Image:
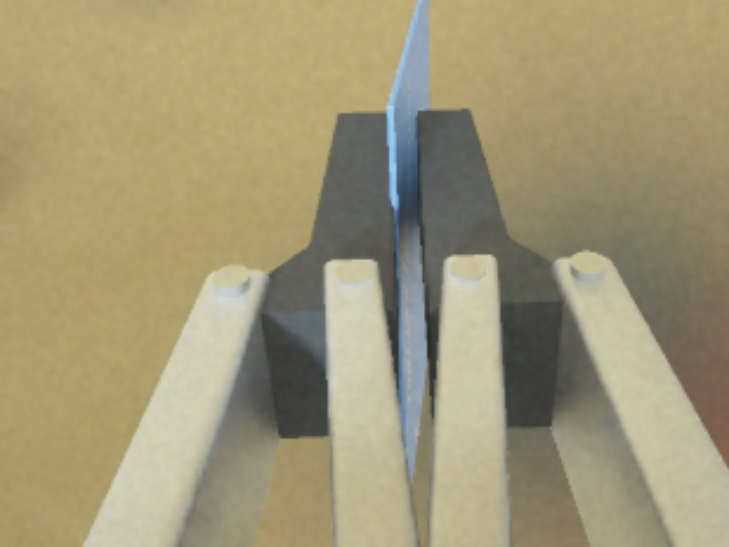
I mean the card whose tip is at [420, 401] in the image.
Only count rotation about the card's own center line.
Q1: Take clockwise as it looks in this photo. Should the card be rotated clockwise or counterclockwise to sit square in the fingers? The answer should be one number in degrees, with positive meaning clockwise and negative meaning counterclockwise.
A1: -8

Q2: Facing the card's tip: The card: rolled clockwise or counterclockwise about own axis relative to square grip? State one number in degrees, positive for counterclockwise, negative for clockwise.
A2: 8

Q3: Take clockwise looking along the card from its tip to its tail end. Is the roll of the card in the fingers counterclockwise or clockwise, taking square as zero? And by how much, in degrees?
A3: Counterclockwise, 8°

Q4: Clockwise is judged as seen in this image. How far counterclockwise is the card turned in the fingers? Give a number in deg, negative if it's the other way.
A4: -8
